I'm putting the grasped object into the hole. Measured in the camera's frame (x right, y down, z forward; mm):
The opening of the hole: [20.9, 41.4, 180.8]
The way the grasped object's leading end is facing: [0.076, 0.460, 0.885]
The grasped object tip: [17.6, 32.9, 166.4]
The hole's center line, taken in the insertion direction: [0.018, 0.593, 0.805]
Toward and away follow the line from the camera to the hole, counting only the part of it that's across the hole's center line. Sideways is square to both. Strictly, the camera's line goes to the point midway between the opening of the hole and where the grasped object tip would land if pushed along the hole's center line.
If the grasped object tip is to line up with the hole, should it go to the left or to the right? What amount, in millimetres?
2.5 mm right
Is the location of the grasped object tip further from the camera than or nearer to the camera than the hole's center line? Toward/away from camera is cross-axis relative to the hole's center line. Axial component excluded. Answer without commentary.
nearer
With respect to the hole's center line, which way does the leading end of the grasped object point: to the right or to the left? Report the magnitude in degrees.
1° right
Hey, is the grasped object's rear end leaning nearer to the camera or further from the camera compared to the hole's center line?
nearer
